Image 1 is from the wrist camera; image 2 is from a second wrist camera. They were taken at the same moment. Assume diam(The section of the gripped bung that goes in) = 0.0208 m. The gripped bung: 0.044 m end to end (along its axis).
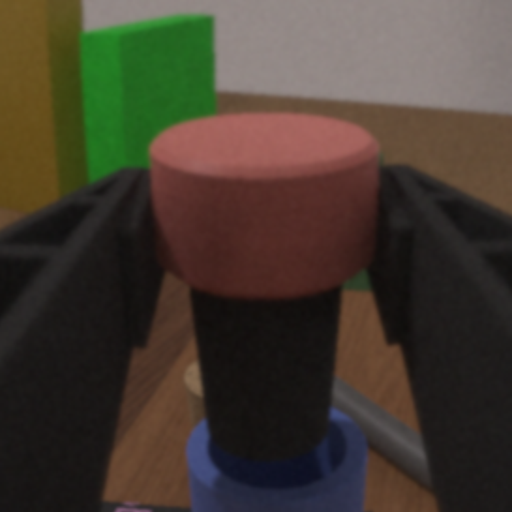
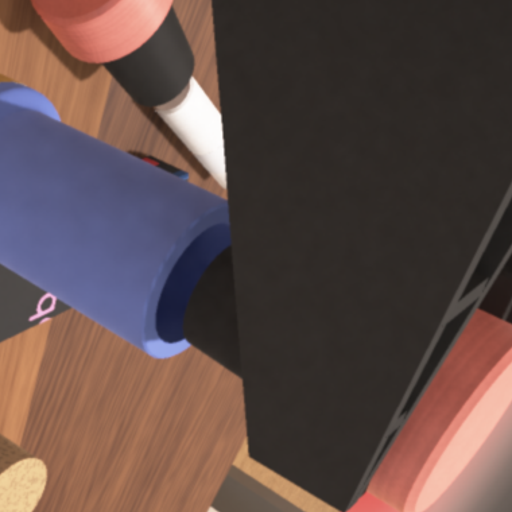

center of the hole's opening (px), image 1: x=277, y=444
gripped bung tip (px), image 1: x=267, y=424
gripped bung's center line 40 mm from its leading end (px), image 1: x=264, y=167
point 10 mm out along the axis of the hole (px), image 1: x=276, y=390
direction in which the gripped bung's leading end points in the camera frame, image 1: [0.01, 0.97, 0.25]
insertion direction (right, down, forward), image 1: [0.01, 0.97, 0.25]
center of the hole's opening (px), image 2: x=198, y=285
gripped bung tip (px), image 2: x=219, y=294
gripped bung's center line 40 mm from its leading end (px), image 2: x=446, y=417
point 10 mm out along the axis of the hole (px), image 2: x=247, y=312
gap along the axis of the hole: 3.5 mm
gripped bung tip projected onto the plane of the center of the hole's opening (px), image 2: x=202, y=285
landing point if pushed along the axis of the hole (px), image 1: x=268, y=442
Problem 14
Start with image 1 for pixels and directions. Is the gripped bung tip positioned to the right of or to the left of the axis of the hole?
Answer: left
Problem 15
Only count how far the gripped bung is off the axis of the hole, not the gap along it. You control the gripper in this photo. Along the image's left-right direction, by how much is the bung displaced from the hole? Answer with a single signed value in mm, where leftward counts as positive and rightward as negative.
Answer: +1.3 mm
